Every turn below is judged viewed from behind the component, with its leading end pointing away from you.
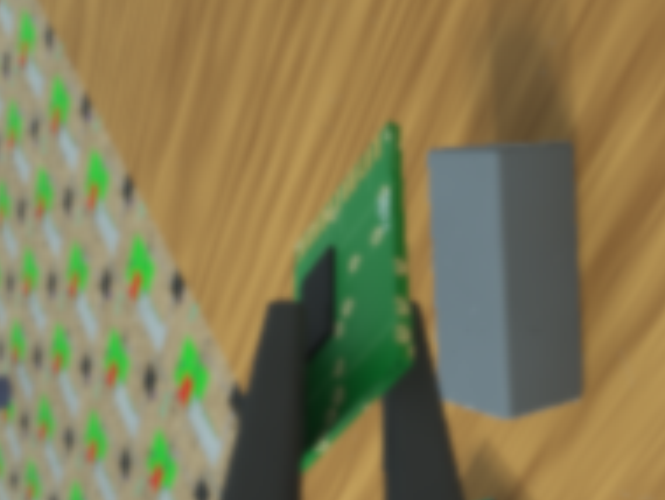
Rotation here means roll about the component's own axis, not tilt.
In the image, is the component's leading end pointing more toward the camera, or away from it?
Away
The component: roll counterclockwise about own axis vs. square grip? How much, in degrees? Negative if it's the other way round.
-28
